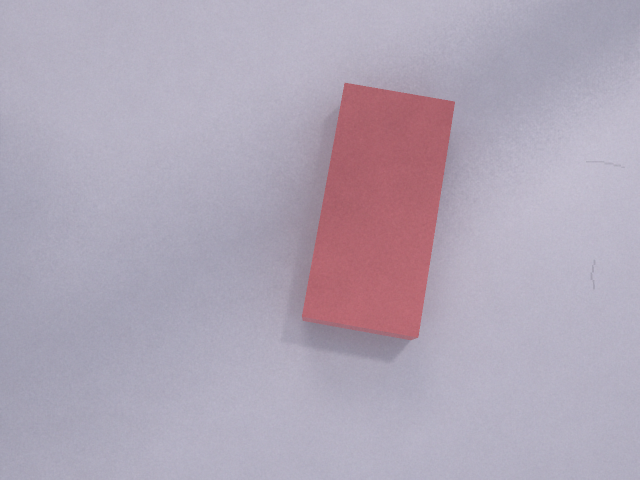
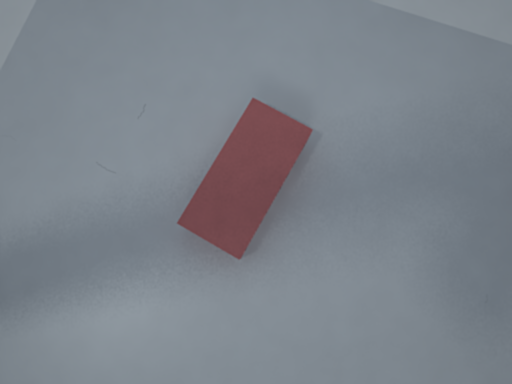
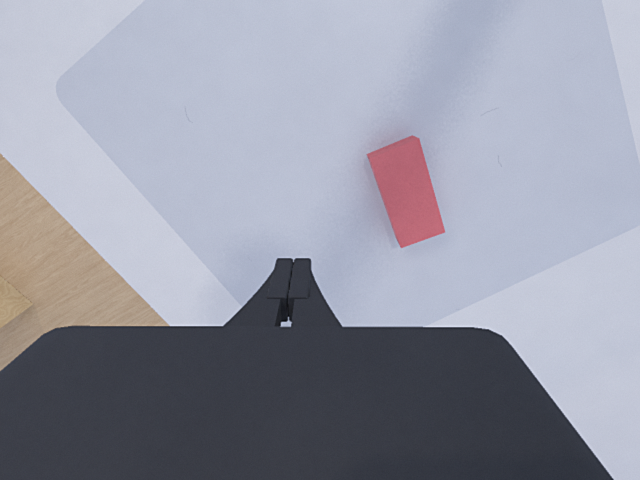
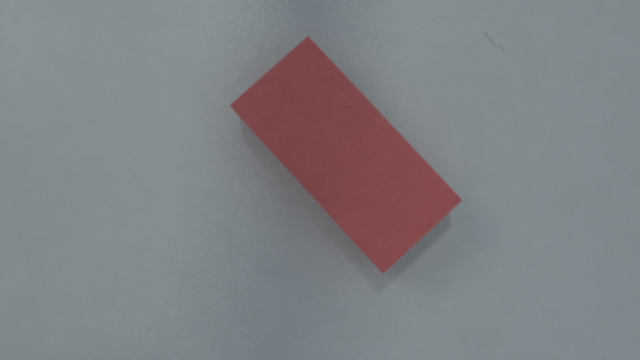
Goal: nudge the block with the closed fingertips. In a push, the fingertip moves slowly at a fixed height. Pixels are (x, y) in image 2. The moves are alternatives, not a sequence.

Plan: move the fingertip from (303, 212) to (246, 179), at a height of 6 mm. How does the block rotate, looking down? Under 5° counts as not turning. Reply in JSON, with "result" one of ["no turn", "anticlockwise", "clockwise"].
{"result": "no turn"}

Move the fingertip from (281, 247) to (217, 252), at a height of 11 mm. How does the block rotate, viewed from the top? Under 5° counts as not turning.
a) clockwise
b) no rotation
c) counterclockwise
a

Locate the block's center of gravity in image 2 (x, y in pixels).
(246, 179)

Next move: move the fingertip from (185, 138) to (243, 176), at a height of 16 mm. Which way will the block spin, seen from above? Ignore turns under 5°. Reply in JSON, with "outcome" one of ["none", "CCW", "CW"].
{"outcome": "none"}

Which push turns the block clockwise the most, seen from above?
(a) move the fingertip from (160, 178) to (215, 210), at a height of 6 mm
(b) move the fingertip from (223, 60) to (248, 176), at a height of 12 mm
(b)

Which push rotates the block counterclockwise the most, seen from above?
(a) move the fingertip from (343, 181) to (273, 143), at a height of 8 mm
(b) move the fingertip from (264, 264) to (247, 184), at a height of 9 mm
(a)

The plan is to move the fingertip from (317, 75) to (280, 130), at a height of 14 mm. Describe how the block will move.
It slides along with almost no turn.

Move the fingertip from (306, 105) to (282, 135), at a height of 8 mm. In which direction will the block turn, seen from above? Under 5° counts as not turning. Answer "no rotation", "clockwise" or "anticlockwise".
no rotation

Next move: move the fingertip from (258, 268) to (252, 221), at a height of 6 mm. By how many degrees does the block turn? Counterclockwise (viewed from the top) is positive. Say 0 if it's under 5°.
-16

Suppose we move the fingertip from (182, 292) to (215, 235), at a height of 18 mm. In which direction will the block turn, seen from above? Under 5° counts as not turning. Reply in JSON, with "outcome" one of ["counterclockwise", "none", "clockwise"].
{"outcome": "none"}
